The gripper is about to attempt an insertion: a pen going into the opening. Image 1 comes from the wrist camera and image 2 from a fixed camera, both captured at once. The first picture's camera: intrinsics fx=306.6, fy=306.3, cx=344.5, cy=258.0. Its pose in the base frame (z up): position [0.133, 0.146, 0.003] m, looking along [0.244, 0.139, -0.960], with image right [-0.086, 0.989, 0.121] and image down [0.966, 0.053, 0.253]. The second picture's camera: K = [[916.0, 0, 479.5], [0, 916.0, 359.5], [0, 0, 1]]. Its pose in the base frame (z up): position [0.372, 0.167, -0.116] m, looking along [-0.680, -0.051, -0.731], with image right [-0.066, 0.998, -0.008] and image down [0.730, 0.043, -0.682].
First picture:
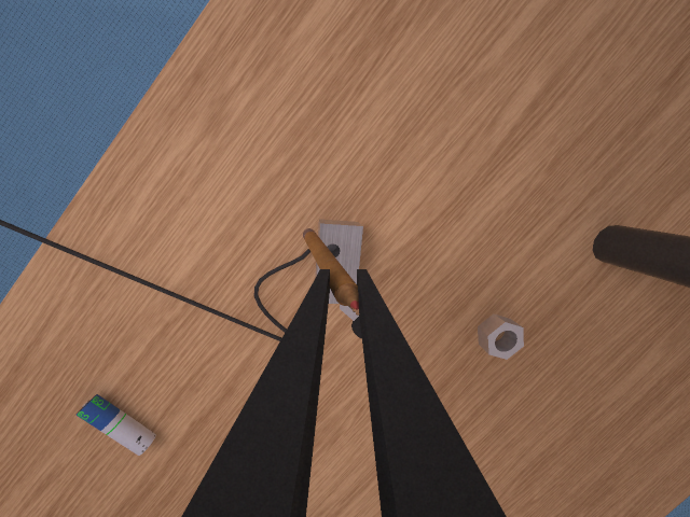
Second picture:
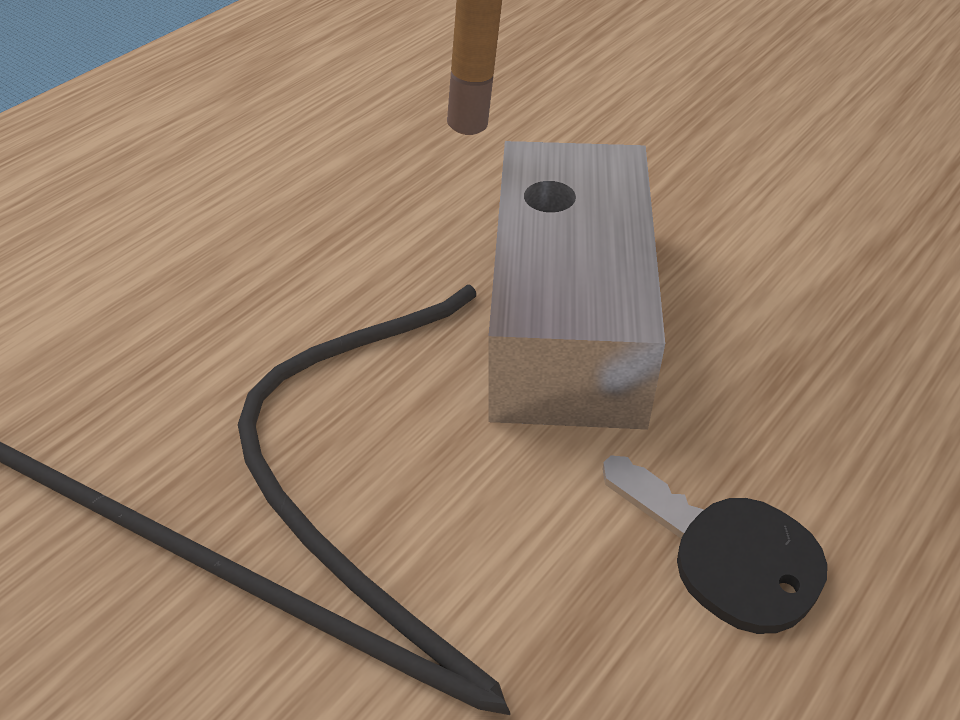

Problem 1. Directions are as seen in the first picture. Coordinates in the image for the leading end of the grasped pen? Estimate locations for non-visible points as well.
(308, 234)
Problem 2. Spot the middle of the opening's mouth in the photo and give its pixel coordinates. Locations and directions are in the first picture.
(332, 251)
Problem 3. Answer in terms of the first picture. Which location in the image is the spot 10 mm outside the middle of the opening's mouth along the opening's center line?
(333, 253)
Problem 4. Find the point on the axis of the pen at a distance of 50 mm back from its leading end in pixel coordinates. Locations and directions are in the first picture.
(317, 247)
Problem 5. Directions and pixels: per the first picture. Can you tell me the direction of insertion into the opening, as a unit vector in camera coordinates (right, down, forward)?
[-0.12, -0.25, 0.96]
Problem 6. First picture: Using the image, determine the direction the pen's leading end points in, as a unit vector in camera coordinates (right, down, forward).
[-0.22, -0.25, 0.94]
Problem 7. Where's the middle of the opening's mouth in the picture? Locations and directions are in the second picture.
(549, 196)
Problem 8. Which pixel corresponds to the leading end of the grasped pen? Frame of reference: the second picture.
(467, 125)
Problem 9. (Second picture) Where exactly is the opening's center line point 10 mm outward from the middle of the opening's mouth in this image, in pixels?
(551, 161)
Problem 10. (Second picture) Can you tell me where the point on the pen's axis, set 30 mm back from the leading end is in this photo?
(478, 8)
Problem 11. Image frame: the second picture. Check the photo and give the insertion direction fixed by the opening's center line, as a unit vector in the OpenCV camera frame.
[0.01, 0.68, 0.73]
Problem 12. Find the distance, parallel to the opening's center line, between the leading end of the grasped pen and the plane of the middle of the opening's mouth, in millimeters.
9.5 mm
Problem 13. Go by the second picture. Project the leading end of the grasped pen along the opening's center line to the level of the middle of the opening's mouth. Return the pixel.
(467, 158)
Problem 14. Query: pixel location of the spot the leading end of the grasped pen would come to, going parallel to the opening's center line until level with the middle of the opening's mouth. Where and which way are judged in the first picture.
(308, 232)
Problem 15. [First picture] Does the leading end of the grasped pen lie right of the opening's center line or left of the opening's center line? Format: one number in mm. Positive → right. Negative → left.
-19.7
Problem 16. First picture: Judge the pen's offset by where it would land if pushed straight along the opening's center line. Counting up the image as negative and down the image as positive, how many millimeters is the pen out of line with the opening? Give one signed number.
-16.5 mm
